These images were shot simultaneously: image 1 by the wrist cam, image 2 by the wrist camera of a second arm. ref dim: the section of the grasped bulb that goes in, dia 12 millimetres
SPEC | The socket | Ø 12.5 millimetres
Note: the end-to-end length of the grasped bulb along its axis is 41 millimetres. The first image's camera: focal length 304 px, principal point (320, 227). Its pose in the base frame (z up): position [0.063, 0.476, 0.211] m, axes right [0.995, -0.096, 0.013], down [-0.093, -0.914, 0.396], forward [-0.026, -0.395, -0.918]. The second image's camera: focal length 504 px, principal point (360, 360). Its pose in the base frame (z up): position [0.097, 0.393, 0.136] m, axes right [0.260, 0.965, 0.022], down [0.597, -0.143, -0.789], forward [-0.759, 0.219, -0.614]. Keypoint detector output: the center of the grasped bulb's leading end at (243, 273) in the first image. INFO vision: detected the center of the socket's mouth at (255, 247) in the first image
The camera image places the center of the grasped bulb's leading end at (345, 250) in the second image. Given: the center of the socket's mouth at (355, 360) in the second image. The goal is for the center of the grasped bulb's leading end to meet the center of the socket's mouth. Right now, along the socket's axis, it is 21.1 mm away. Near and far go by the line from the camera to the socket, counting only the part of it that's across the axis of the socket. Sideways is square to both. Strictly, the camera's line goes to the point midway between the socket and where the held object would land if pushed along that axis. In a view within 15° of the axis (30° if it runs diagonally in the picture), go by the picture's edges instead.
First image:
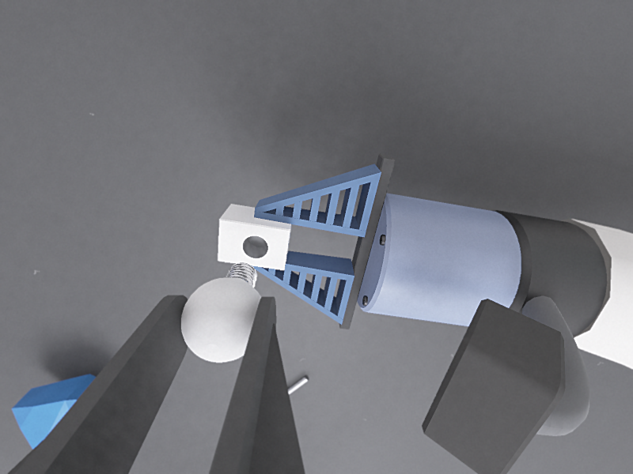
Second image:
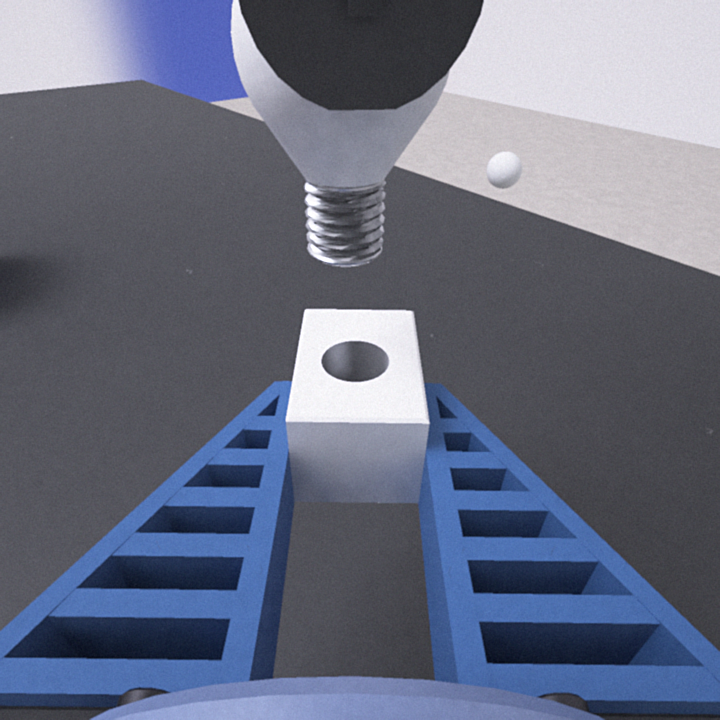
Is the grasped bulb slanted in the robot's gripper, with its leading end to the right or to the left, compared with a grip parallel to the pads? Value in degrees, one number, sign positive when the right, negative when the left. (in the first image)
0
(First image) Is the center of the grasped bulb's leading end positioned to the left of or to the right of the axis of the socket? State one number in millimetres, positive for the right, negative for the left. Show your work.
Leading end at (243, 273), socket at (255, 247)
Gap along the axis ≈ 21.1 mm
Pushed straight in, it lands at (252, 250)
Its miss has a component of 1.3 px to the left
Scale that way ≈ 2.1 px/mm
Offset = 1.3 / 2.1 = 0.6 mm
So: -0.6
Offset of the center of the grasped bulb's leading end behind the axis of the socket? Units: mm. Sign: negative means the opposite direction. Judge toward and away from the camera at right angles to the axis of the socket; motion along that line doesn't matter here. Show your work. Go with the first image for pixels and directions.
The first image: leading end at (243, 273), socket at (255, 247)
The second image: leading end at (345, 250), socket at (355, 360)
Let g be the gap along the axis, d the offset away from the first image's camera, and s the offset to the right in the first image
s ≈ -0.6 mm
In the first image it looks 12.1 mm out along the axis: 0.49 g + 0.87 d = 12.1
In the second image it looks 17.3 mm out along the axis: 0.79 g + 0.15 d - 0.59 s = 17.3
Solving: g = 21.1 mm, d = 2.0 mm
So: 2.0
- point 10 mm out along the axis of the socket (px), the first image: (251, 257)
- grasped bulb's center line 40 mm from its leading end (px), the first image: (213, 345)
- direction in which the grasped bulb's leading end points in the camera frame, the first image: [-0.01, -0.40, 0.91]
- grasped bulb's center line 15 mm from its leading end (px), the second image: (344, 151)
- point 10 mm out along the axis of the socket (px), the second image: (355, 313)
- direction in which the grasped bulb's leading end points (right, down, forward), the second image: [-0.01, 0.79, 0.61]
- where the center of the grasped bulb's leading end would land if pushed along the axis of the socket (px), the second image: (345, 356)
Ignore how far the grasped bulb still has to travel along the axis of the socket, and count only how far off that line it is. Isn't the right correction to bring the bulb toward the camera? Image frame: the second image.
Yes
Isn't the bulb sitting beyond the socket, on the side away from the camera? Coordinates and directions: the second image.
Yes
